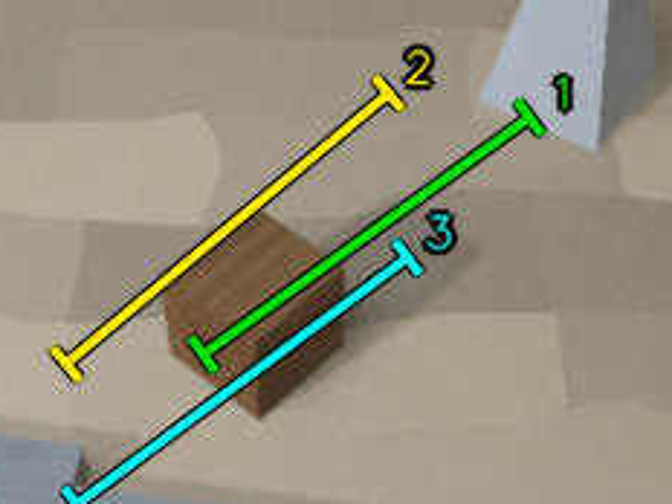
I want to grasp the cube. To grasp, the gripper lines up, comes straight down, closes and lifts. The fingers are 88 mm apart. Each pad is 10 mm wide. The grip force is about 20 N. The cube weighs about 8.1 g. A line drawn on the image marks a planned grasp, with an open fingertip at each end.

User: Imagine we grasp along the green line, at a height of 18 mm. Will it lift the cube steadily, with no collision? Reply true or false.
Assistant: true
